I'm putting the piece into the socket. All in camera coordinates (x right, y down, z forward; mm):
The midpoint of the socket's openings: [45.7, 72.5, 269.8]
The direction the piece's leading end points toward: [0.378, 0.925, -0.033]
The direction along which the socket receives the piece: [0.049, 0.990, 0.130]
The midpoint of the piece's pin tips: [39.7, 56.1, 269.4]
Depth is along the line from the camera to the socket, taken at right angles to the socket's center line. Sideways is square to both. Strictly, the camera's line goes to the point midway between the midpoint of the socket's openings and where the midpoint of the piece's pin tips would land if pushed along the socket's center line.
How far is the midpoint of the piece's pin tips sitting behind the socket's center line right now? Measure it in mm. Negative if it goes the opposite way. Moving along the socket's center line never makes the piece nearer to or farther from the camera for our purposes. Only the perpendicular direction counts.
0.9
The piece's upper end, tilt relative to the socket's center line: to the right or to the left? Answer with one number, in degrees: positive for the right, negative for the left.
-21
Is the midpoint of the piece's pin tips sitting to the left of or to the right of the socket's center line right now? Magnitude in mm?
5.3 mm left
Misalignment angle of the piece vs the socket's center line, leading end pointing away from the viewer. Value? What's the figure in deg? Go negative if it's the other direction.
-6
